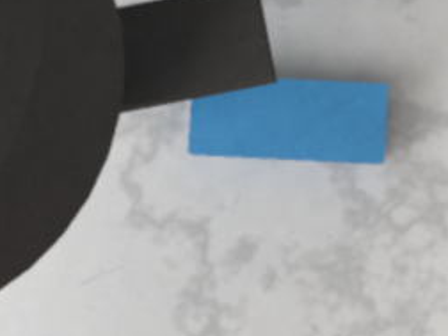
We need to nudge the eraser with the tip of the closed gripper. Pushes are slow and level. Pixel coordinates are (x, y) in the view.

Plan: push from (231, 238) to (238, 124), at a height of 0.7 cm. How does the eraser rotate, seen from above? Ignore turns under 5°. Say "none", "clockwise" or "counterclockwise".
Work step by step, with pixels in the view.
In the view, it goes mostly up.
The center of mass is at (288, 120).
The push's line passes left of the center of mass.
Pushing up, left of the center of mass, turns it clockwise.
Answer: clockwise
